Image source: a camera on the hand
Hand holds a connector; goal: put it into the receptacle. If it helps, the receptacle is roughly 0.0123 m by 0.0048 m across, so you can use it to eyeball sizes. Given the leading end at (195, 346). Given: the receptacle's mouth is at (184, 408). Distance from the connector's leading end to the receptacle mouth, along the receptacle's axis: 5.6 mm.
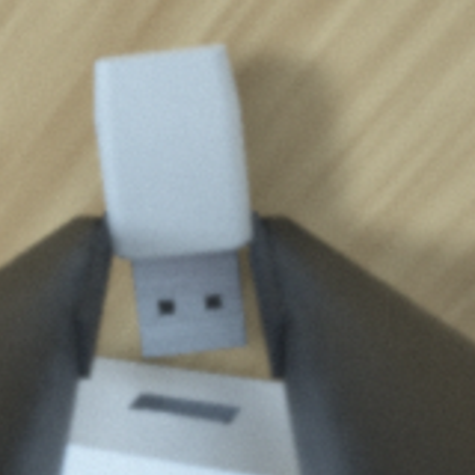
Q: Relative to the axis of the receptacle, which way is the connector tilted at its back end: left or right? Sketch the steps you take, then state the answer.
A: Leading end at (195, 346)
30 mm back along its center line: (164, 86)
If it were straight, that would be at (197, 85)
The difference has a component of 33.5 px left
At about 9.25 px/mm, that's 33.5 / 9.25 = 3.6 mm
Its back end leans asin(3.6 / 30) = 7° that way, so its leading end points right
So: left
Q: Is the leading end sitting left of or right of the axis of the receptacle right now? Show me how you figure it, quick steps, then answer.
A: Leading end at (195, 346), receptacle at (184, 408)
Gap along the axis ≈ 5.6 mm
Pushed straight in, it lands at (194, 391)
Its miss has a component of 10.1 px right
Scale that way ≈ 8.71 px/mm
Offset = 10.1 / 8.71 = 1.2 mm
So: right
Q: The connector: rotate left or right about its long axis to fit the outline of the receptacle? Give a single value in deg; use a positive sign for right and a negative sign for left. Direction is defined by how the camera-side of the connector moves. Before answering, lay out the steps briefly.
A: Across its leading end, its midline runs from (143, 351) to (247, 340)
Matched to the receptacle, that would run from (147, 345) to (245, 346)
So it's rolled about 20° right
So: -20
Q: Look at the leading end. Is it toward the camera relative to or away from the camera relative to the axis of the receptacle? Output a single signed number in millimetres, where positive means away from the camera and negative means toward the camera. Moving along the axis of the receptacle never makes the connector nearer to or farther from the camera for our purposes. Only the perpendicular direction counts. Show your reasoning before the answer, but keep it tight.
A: Leading end at (195, 346), receptacle at (184, 408)
Gap along the axis ≈ 5.6 mm
Pushed straight in, it lands at (194, 391)
Its miss has a component of 16.9 px away from the camera
Scale that way ≈ 3.61 px/mm
Offset = 16.9 / 3.61 = 4.7 mm
So: +4.7
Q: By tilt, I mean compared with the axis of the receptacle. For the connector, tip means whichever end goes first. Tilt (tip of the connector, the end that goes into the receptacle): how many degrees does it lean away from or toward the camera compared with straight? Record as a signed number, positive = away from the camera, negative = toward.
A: -3°
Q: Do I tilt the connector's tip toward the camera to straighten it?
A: No.
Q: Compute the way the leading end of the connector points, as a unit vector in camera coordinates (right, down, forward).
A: [0.11, 0.96, 0.25]
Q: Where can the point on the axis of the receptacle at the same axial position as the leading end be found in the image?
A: (184, 361)
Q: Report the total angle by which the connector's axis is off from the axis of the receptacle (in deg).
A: 7
